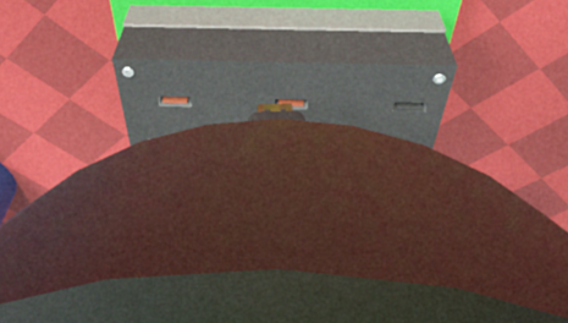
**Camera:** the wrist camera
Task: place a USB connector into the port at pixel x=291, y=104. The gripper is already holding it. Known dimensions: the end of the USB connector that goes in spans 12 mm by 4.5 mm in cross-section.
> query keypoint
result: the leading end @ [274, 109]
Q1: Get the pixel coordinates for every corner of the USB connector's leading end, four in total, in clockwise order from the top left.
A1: [257, 104], [291, 103], [291, 114], [257, 115]
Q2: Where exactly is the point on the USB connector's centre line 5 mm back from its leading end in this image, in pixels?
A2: [275, 115]
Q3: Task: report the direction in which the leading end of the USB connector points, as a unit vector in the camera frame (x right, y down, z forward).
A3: [-0.01, -0.39, 0.92]
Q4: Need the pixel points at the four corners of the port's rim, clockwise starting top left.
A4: [274, 98], [308, 99], [307, 109], [274, 109]
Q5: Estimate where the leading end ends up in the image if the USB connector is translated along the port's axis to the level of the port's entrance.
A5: [275, 76]
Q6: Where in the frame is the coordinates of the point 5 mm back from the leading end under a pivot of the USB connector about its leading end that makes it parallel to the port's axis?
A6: [274, 119]
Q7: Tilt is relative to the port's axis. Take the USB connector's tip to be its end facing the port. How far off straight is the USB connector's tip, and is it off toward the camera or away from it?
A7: 17.9°, away from the camera
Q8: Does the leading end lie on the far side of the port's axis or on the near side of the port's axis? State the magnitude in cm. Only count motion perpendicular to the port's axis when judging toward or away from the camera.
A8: Near side, 1.39 cm
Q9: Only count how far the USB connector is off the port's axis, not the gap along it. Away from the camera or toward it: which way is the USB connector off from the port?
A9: toward
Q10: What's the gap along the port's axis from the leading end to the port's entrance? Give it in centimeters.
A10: 1.82 cm
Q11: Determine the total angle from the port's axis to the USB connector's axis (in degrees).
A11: 18.3°
